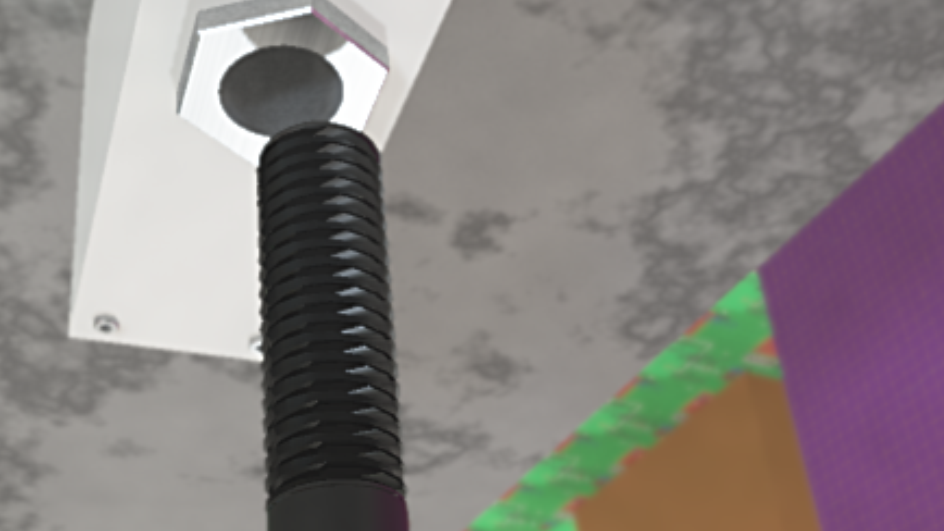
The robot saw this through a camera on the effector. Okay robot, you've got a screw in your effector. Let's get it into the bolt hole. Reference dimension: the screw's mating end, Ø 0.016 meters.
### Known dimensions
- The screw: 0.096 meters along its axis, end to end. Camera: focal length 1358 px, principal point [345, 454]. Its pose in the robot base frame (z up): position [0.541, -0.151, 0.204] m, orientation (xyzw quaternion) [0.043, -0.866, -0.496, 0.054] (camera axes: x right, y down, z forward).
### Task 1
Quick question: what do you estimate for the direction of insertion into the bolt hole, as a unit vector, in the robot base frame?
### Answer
[0.00, 0.00, -1.00]
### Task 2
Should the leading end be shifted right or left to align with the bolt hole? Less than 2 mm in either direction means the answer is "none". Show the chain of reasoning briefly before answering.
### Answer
Leading end at [318, 160], bolt hole at [281, 93]
Gap along the axis ≈ 12.1 mm
Pushed straight in, it lands at [314, 89]
Its miss has a component of 33.4 px right
Scale that way ≈ 7.7 px/mm
Offset = 33.4 / 7.7 = 4.3 mm
So: left
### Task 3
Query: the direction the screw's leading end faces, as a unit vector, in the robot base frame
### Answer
[0.01, -0.05, -1.00]
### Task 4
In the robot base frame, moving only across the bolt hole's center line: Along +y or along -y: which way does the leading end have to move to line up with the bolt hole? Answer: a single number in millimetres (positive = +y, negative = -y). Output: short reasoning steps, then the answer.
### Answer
Move right ≈ -4.3 mm, along [-0.99, -0.13, 0.00]
Move farther from the camera ≈ 0.4 mm, along [-0.13, 0.99, 0.00]
y: -4.3 × -0.13 + 0.4 × 0.99 = 1.0 mm
So: 1.0
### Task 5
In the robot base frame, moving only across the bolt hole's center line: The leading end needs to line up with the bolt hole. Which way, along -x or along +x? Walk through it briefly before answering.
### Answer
Move right ≈ -4.3 mm, along [-0.99, -0.13, 0.00]
Move farther from the camera ≈ 0.4 mm, along [-0.13, 0.99, 0.00]
x: -4.3 × -0.99 + 0.4 × -0.13 = 4.2 mm
So: +x
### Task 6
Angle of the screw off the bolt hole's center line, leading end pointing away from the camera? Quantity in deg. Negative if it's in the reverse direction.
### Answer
-3
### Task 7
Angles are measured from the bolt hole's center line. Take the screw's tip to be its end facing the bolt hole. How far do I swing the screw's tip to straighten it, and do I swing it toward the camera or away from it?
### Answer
3°, away from the camera
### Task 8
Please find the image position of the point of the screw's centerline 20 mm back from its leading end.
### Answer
[325, 292]
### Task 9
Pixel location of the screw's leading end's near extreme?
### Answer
[317, 120]
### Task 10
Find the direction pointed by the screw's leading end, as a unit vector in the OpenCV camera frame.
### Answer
[-0.05, -0.89, 0.46]
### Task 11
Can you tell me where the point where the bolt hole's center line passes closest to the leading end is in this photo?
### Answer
[284, 163]
